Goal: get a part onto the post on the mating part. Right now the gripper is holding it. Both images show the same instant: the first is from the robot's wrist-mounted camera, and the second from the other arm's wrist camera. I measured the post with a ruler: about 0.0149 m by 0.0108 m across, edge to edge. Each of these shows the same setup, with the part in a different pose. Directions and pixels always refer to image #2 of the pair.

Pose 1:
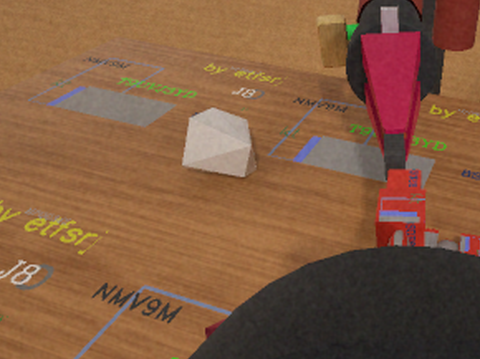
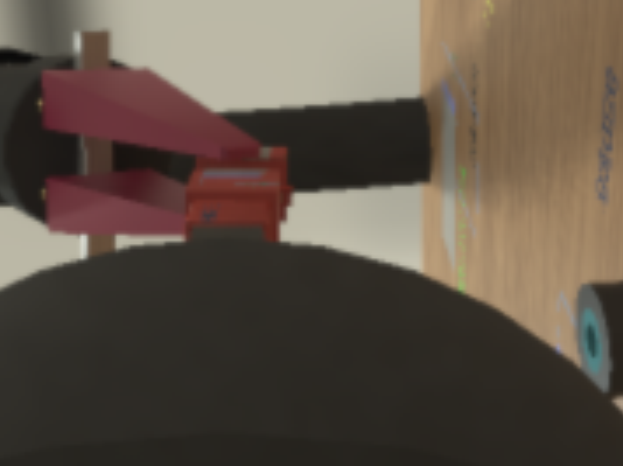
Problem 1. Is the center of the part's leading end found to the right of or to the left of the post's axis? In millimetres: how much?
0 mm
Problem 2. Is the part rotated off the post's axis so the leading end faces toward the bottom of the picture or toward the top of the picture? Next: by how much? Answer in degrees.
down, 5°
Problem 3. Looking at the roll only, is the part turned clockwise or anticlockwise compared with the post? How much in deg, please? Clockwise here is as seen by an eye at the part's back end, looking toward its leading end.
clockwise, 1°
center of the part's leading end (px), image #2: x=226, y=252
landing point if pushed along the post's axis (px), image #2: x=226, y=270

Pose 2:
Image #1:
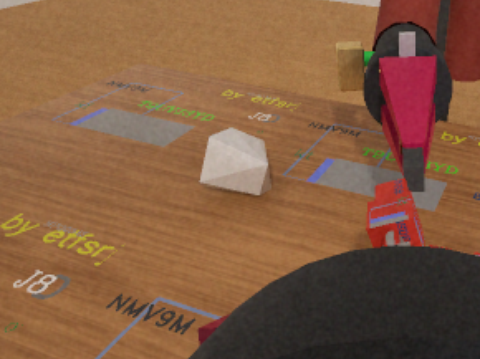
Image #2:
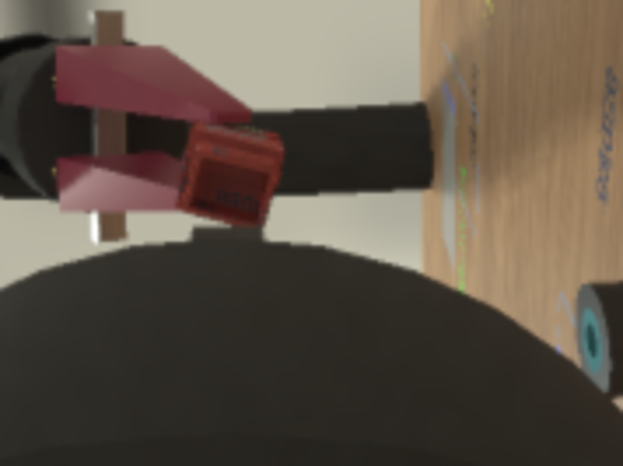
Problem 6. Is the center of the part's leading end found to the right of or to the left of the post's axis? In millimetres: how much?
0 mm
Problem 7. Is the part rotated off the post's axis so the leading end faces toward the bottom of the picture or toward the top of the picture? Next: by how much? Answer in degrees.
up, 1°
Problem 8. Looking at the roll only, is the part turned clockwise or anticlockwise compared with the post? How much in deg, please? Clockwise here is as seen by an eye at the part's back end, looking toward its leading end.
anticlockwise, 14°
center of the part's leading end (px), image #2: x=229, y=190
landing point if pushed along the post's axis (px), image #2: x=229, y=204

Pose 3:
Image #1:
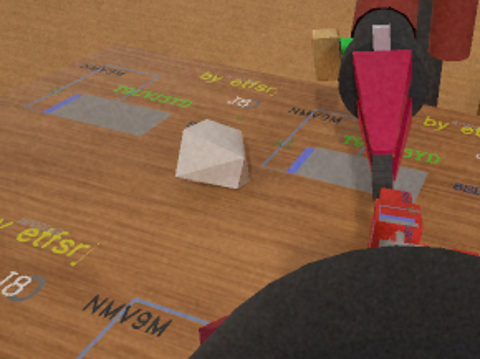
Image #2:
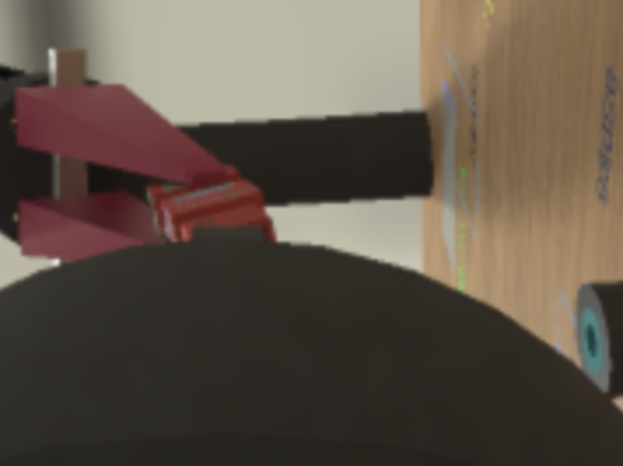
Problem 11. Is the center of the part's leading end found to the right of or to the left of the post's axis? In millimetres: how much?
right, 2 mm
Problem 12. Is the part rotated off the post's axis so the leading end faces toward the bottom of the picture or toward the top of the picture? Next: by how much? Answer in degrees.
up, 1°
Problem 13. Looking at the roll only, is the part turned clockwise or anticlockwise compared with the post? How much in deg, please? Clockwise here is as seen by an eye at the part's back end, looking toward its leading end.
clockwise, 13°
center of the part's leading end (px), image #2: x=237, y=259
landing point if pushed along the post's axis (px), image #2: x=238, y=273

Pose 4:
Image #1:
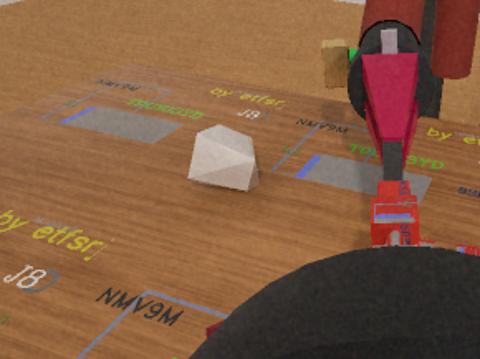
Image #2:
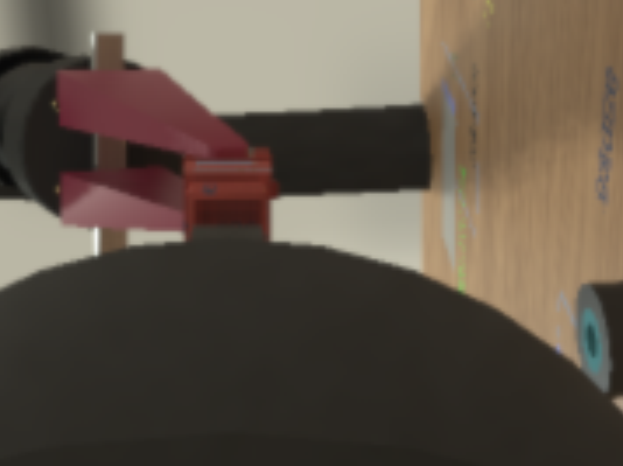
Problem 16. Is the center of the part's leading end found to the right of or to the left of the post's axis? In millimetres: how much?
0 mm
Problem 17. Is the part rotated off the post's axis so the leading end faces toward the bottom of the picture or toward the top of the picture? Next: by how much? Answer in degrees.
0°
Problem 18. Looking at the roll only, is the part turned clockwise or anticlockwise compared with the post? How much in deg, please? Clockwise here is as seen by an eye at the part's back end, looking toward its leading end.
0°
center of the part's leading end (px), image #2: x=227, y=224
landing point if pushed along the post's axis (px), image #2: x=227, y=250

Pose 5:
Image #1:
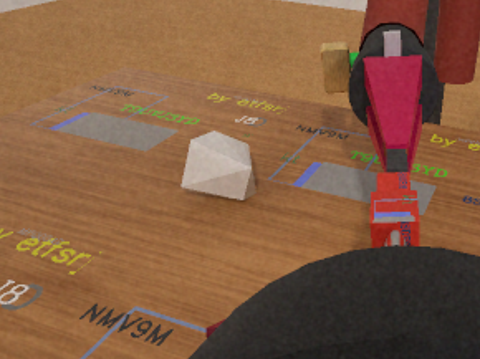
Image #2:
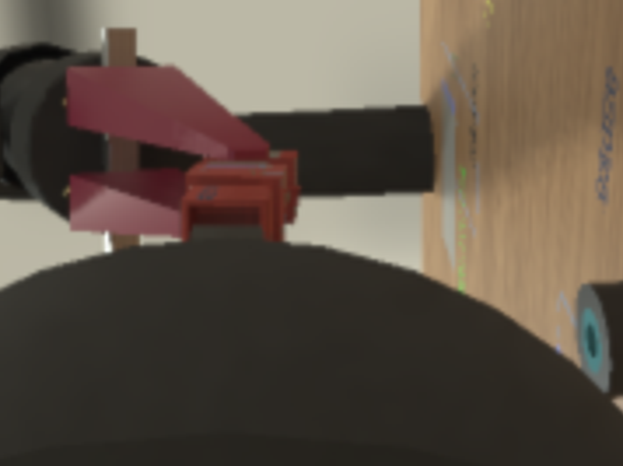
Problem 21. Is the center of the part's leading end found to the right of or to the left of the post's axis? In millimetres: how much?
left, 1 mm
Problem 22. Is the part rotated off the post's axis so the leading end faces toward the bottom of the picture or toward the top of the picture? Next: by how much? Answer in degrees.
0°
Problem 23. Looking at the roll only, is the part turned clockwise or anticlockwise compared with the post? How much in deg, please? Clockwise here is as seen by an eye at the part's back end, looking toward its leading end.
0°
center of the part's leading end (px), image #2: x=223, y=232
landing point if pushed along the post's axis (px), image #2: x=223, y=240
